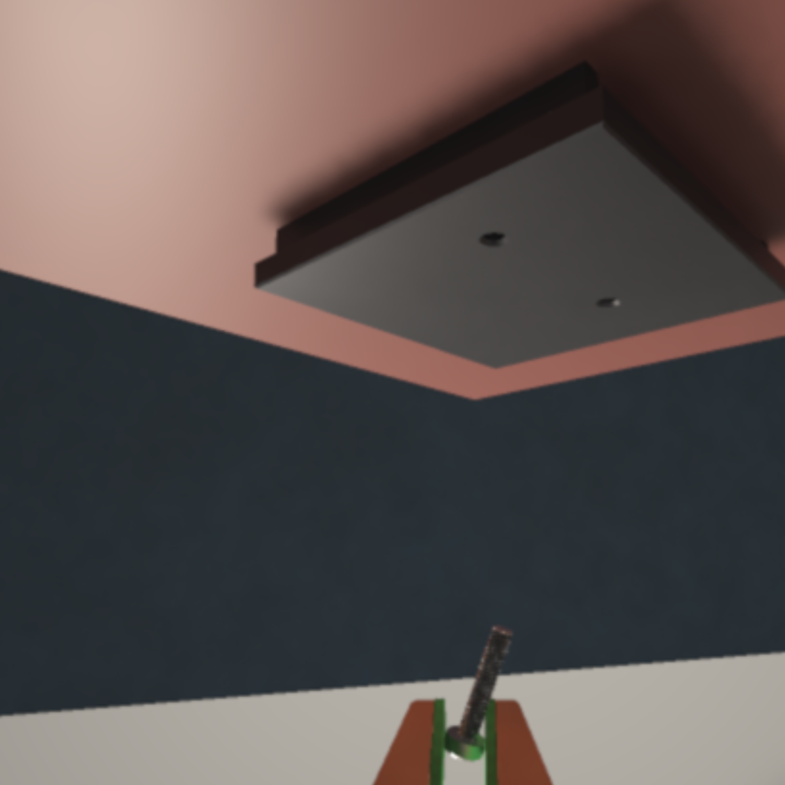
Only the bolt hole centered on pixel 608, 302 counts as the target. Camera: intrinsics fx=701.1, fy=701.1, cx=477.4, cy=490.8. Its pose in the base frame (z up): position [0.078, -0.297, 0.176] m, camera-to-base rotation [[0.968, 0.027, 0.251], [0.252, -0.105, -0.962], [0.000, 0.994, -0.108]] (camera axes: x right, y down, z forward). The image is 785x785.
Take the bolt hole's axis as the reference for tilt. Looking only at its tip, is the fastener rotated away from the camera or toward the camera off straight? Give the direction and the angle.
Toward the camera, 7°
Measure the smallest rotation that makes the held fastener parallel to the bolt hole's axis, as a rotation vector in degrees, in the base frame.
[-13, 16, 0]
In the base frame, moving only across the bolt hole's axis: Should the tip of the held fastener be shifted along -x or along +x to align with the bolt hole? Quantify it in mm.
+x, 29.2 mm
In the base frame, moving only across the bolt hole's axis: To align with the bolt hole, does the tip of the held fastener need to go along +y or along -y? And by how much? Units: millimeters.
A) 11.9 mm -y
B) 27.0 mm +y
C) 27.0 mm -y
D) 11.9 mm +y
C
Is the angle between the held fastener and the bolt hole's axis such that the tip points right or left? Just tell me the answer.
right
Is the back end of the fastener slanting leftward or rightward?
It slants leftward.
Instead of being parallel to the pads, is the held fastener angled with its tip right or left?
right
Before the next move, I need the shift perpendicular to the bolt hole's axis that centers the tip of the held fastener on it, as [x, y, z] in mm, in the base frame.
[29.2, -27.0, 0.0]
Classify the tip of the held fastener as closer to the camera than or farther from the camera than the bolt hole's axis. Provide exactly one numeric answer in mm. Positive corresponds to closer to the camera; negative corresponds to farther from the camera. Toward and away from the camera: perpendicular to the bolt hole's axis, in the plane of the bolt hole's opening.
35.9
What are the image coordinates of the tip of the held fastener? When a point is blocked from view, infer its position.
[503, 629]
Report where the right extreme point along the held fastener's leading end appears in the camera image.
[513, 632]
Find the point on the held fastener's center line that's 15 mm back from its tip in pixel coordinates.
[468, 732]
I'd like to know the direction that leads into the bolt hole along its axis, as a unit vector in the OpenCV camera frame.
[0.00, -0.99, 0.11]
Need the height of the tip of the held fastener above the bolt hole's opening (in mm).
58.5 mm
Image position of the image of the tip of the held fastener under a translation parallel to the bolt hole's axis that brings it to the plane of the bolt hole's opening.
[501, 215]
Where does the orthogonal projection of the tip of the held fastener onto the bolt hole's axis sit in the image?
[614, 613]
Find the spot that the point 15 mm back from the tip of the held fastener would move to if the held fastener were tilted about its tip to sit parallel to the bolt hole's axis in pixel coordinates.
[503, 744]
